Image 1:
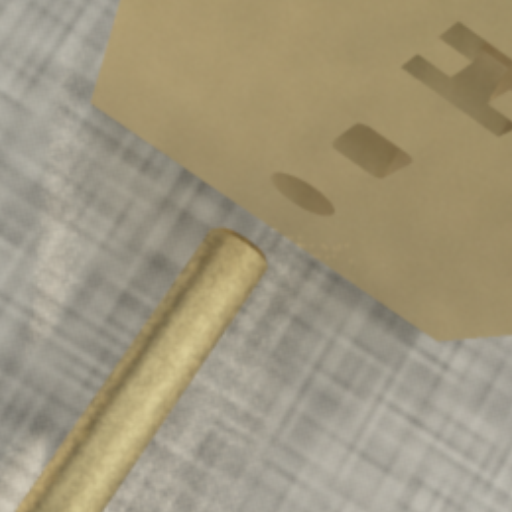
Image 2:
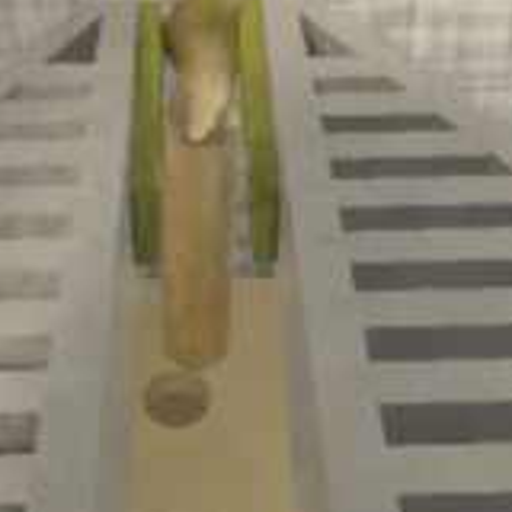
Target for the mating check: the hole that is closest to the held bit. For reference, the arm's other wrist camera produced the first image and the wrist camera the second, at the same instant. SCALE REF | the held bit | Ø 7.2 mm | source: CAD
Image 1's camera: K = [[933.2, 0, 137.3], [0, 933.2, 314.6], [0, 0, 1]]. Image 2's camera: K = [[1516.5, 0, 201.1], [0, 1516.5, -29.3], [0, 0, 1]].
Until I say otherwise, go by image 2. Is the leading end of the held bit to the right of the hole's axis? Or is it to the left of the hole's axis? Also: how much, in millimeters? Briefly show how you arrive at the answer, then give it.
Leading end at (195, 345), hole at (176, 398)
Gap along the axis ≈ 7.5 mm
Pushed straight in, it lands at (196, 386)
Its miss has a component of 21.0 px to the right
Scale that way ≈ 9.14 px/mm
Offset = 21.0 / 9.14 = 2.3 mm
So: Right, 2.3 mm
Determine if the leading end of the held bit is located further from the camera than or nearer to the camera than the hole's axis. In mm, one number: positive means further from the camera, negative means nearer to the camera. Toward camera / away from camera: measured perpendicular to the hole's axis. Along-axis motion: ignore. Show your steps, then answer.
Image 2: leading end at (195, 345), hole at (176, 398)
Image 1: leading end at (242, 244), hole at (302, 194)
Let g be the gap along the axis, d the offset away from image 2's camera, and s the offset to the right in image 2
s ≈ 2.3 mm
In image 2 it looks 5.3 mm out along the axis: 0.56 g + 0.83 d - 0.01 s = 5.3
In image 1 it looks 7.5 mm out along the axis: 0.95 g + 0.32 d - 0.04 s = 7.5
Solving: g = 7.5 mm, d = 1.3 mm
So: 1.3
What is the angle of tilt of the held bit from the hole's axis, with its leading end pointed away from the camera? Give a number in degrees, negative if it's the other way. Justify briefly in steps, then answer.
Leading end at (195, 345)
30 mm back along its center line: (198, 155)
If it were straight, that would be at (189, 154)
The difference has a component of 2.0 px nearer to the camera
At about 7.94 px/mm, that's 2.0 / 7.94 = 0.3 mm
Its rear end leans asin(0.3 / 30) = 1° that way, so its leading end points further from the camera
So: 1
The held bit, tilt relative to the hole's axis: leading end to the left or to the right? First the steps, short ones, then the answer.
Leading end at (195, 345)
30 mm back along its center line: (198, 155)
If it were straight, that would be at (189, 154)
The difference has a component of 9.0 px to the right
At about 10.68 px/mm, that's 9.0 / 10.68 = 0.8 mm
Its rear end leans asin(0.8 / 30) = 2° that way, so its leading end points to the left
So: Left
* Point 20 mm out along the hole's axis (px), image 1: (198, 356)
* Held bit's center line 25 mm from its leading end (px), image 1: (104, 445)
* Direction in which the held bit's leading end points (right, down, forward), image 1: [0.57, -0.81, 0.14]
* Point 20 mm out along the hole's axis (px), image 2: (171, 283)
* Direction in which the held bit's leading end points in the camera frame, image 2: [-0.01, 0.75, 0.66]
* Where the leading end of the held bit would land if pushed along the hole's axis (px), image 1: (280, 184)
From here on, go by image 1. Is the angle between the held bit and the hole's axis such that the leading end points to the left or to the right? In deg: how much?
Right, 2°
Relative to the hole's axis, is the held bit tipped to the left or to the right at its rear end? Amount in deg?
Left, 2°
